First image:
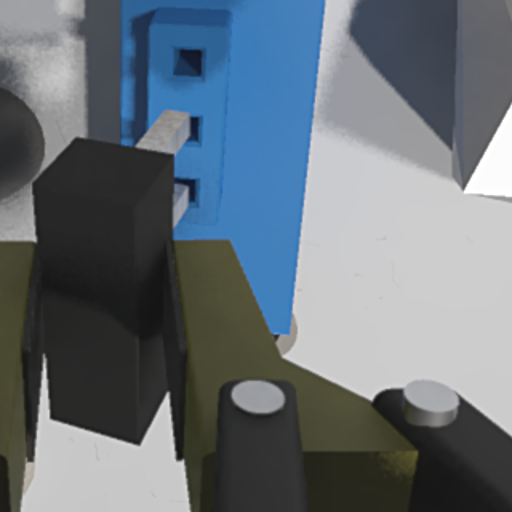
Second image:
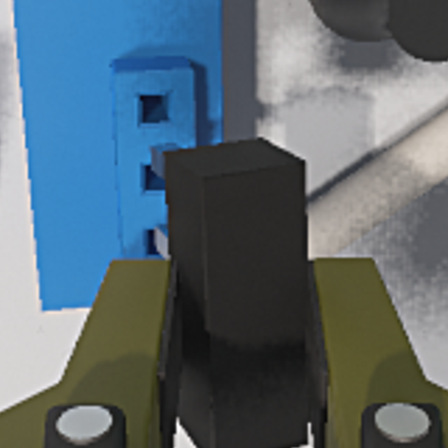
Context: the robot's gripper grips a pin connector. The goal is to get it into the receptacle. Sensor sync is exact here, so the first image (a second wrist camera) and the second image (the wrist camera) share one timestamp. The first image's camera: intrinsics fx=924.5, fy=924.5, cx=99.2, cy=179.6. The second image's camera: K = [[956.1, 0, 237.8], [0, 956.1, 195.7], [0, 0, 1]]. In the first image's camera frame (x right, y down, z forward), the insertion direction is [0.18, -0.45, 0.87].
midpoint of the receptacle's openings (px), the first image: (184, 130)
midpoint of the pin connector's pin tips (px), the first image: (176, 194)
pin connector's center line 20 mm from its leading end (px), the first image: (126, 268)
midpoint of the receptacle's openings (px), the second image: (158, 178)
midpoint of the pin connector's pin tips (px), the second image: (167, 235)
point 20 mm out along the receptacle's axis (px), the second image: (172, 224)
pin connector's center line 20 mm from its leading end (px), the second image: (218, 283)
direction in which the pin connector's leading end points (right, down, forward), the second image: [-0.40, -0.28, 0.88]
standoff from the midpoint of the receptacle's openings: 23.7 mm
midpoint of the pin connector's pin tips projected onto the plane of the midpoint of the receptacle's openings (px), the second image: (151, 179)
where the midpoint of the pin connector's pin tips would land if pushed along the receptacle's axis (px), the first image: (191, 130)
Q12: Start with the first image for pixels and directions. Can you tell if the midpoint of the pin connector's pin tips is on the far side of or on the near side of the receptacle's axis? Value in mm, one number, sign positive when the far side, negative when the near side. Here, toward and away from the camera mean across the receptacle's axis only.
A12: -0.3
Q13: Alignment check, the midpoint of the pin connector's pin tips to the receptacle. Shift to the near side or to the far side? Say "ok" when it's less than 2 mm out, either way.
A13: ok
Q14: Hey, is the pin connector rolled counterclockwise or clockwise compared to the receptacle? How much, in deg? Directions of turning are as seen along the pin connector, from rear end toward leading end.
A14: 0°
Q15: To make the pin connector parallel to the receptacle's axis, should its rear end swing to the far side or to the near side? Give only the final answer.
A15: near side
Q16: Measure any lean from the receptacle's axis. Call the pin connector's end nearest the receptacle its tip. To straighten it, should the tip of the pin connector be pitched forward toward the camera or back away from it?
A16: The tip should be pitched back away from the camera.
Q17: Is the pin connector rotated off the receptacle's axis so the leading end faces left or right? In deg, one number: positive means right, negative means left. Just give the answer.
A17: 12
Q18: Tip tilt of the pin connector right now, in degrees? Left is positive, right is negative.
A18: -12°
